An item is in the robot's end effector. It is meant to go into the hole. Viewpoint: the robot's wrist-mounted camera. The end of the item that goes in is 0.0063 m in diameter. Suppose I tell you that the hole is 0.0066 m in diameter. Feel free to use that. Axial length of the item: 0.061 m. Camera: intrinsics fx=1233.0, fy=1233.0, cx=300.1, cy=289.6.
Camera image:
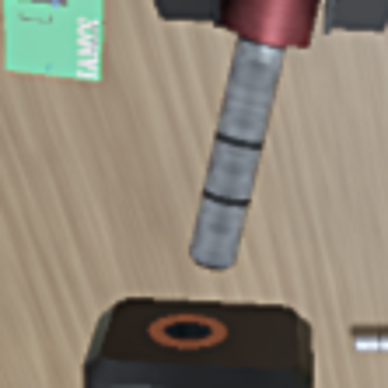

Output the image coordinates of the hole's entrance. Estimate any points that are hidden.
(188,331)
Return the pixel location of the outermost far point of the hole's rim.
(188,320)
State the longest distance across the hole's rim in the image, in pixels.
50 px
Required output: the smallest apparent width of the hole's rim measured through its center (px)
21 px
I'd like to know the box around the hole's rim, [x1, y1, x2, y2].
[163, 320, 212, 341]
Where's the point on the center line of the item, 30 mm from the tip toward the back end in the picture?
(263,35)
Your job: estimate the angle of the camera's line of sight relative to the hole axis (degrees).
65.3°
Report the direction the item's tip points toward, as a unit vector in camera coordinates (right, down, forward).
[-0.24, 0.92, 0.30]
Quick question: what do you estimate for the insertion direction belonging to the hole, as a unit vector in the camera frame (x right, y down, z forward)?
[-0.06, 0.92, 0.38]
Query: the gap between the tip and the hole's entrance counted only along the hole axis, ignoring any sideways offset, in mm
10 mm
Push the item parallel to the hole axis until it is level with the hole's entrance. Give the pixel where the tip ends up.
(208,332)
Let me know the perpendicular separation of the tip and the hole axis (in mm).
3 mm
